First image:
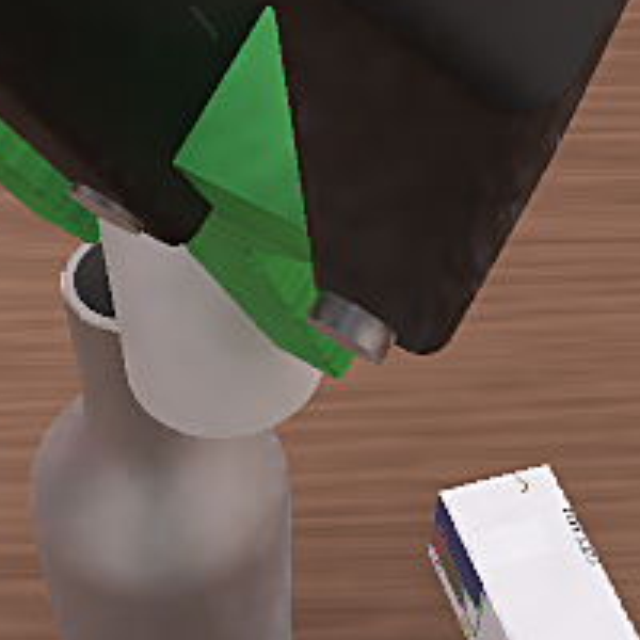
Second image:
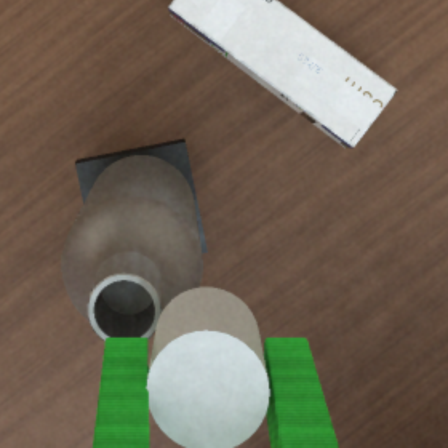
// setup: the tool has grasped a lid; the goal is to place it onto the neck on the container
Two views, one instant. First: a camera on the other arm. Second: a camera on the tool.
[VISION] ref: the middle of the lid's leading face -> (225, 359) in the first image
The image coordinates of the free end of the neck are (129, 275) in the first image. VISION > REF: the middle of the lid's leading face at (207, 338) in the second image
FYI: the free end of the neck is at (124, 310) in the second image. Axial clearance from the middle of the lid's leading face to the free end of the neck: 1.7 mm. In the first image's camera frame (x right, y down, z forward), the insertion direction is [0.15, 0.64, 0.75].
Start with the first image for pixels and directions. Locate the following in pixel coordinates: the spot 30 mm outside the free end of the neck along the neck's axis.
(94, 35)
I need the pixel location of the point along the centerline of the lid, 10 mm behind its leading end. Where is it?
(216, 284)
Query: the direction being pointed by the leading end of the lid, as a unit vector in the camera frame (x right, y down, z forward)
[0.17, 0.66, 0.73]
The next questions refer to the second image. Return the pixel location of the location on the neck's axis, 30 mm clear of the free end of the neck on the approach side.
(115, 364)
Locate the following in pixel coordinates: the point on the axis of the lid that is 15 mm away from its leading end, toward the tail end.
(207, 365)
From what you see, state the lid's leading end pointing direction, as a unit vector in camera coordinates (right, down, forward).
[0.09, -0.02, 1.00]
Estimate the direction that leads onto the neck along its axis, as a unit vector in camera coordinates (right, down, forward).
[0.06, -0.02, 1.00]
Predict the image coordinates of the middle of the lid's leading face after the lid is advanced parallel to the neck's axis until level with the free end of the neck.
(206, 335)
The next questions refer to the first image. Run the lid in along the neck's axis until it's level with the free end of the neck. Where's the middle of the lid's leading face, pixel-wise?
(226, 371)
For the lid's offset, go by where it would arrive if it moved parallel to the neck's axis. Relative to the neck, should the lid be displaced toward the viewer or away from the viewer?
Away from the viewer
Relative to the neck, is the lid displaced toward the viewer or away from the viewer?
Toward the viewer
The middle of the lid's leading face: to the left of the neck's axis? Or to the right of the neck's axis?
right
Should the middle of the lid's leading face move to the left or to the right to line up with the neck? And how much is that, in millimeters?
left, 7.9 mm
